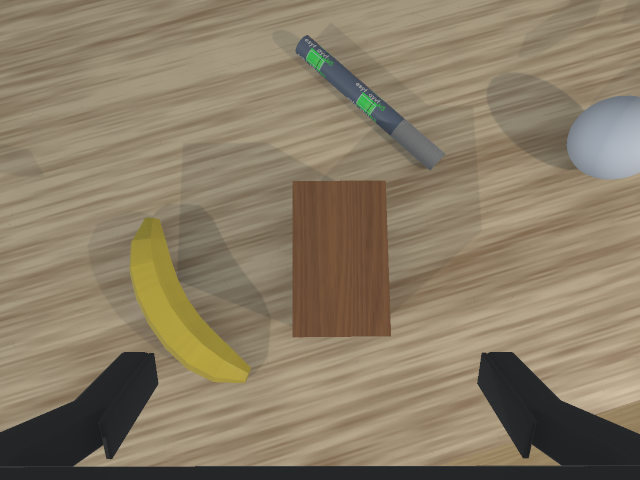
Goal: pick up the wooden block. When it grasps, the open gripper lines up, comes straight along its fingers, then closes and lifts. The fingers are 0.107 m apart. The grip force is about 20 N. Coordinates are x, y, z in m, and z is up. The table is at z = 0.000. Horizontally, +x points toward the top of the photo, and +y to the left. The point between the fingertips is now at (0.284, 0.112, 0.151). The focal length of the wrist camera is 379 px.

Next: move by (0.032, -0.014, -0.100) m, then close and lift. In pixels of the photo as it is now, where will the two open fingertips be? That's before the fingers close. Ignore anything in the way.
(252, 280) and (429, 280)

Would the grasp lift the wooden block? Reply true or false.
true

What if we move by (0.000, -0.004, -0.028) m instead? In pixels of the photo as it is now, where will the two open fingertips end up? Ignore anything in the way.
(194, 354) and (459, 354)

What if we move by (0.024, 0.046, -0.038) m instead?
(92, 294) and (335, 295)
